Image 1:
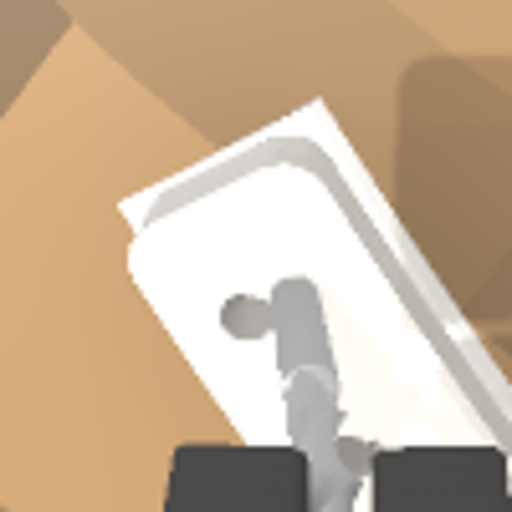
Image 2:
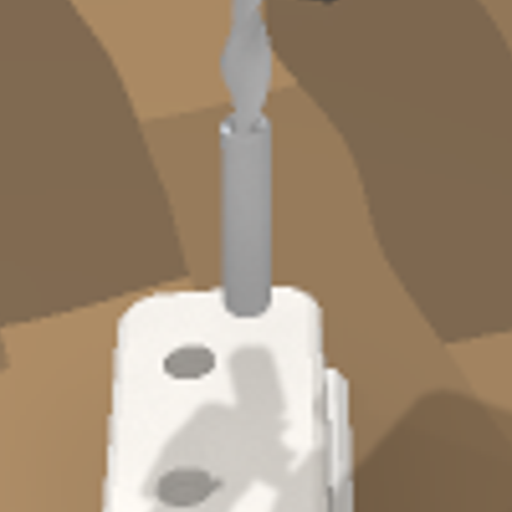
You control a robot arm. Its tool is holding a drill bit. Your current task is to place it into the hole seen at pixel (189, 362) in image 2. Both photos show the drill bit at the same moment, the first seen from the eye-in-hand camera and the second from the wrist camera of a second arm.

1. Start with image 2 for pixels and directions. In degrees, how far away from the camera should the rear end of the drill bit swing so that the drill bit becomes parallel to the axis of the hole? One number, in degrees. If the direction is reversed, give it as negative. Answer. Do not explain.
3
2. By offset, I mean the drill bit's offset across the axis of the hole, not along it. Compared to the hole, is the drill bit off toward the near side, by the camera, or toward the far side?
Toward the far side, 1.2 mm.
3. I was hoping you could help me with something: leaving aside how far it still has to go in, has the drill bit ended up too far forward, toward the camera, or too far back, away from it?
back
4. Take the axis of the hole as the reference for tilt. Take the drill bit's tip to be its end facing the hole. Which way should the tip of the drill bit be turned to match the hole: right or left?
Right
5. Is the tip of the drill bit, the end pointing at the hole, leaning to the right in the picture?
No
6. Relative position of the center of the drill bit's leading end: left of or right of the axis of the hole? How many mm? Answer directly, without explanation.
Right, 7.9 mm
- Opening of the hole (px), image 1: (247, 317)
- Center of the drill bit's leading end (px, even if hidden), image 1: (293, 295)
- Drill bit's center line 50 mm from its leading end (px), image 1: (331, 498)
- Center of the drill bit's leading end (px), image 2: (247, 305)
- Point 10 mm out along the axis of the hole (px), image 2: (180, 298)
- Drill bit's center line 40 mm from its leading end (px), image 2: (245, 29)
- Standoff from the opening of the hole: 6.6 mm
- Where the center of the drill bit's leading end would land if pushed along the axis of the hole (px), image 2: (252, 347)
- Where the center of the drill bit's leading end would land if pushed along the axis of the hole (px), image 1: (296, 276)
